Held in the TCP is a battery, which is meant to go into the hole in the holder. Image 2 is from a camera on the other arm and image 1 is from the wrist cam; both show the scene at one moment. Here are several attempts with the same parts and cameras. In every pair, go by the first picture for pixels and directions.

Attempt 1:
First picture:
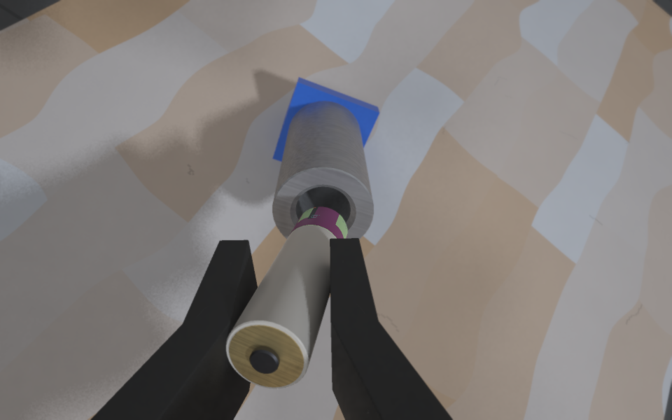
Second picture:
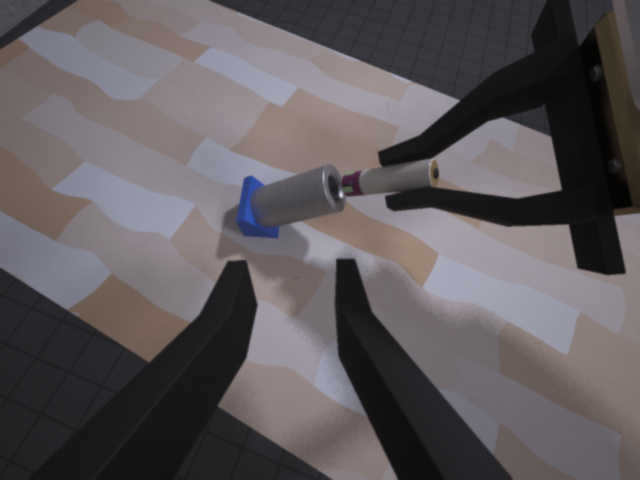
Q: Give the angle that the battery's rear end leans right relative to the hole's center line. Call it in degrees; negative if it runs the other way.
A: -10.3

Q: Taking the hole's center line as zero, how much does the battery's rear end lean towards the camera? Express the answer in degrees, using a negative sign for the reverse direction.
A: 10.5

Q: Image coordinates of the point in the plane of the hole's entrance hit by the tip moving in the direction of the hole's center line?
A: (322, 213)

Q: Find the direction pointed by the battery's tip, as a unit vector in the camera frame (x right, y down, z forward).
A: [0.16, -0.38, 0.91]

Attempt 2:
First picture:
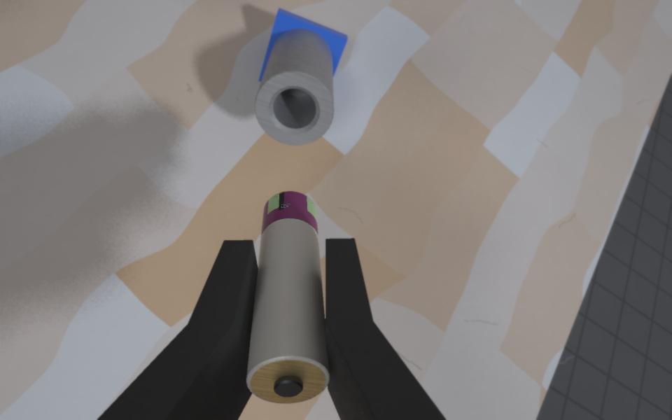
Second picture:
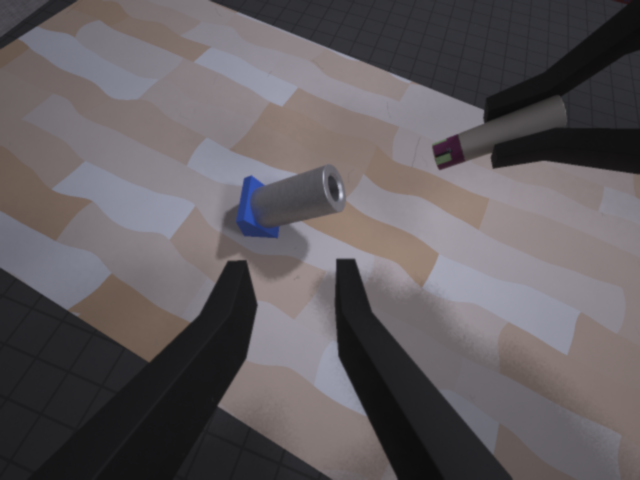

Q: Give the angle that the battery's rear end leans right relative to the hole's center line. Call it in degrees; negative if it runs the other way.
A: 3.4

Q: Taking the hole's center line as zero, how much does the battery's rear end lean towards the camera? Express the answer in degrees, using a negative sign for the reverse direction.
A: 3.2

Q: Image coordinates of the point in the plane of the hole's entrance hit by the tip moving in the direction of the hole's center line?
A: (300, 118)

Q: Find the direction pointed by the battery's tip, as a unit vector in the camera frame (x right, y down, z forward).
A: [-0.08, -0.58, 0.81]

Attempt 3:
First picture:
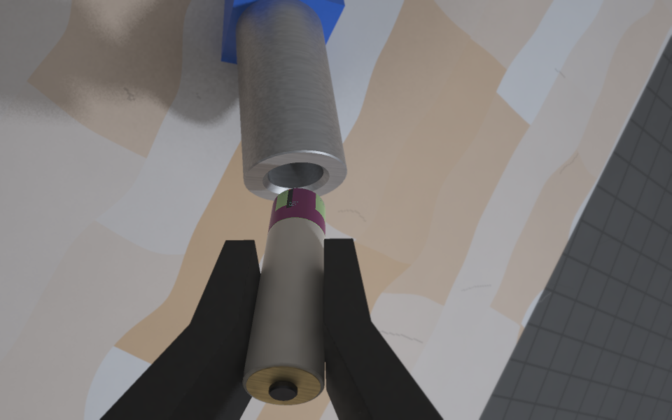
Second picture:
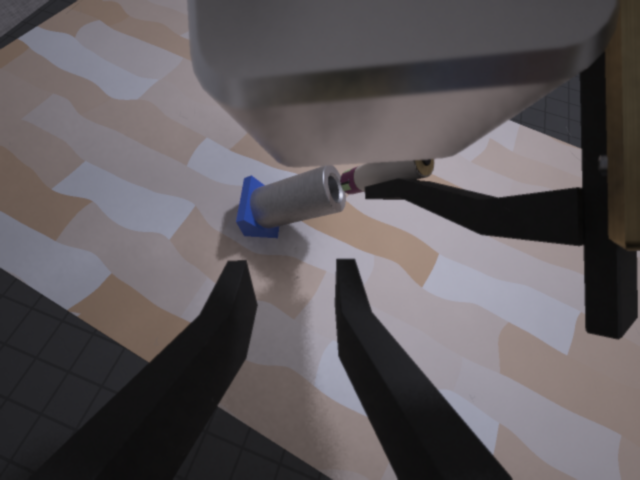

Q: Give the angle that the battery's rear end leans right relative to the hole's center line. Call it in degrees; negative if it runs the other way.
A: -7.0

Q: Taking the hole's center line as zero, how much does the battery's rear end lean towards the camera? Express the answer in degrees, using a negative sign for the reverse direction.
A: 27.8

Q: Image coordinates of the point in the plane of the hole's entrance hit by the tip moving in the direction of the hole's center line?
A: (294, 172)

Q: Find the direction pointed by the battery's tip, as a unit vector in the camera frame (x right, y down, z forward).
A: [-0.01, -0.62, 0.78]
